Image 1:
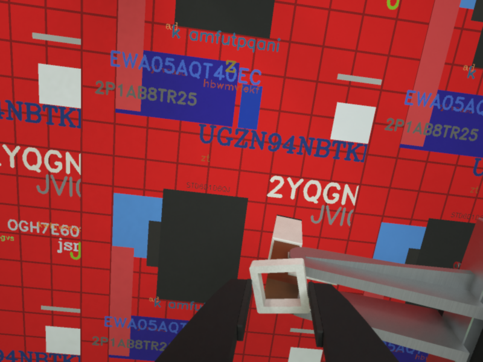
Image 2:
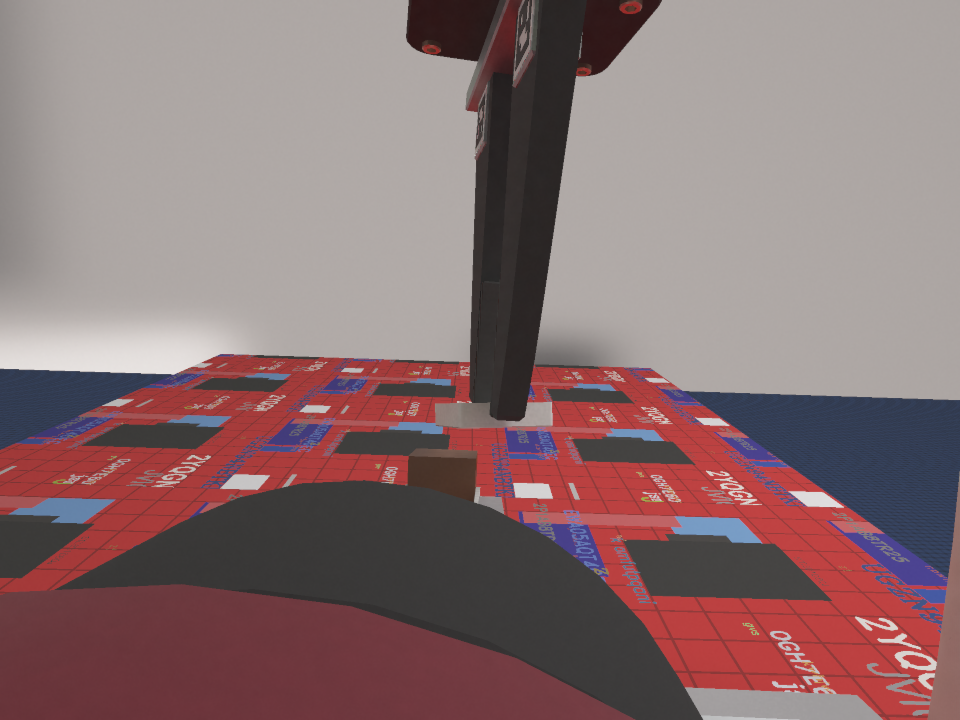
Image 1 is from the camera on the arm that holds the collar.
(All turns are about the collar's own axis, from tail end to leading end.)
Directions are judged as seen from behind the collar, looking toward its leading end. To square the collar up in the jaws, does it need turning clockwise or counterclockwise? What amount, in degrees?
Clockwise, 9 deg

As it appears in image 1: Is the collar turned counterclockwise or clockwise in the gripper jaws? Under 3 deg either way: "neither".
Counterclockwise

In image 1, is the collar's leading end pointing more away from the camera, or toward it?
Away
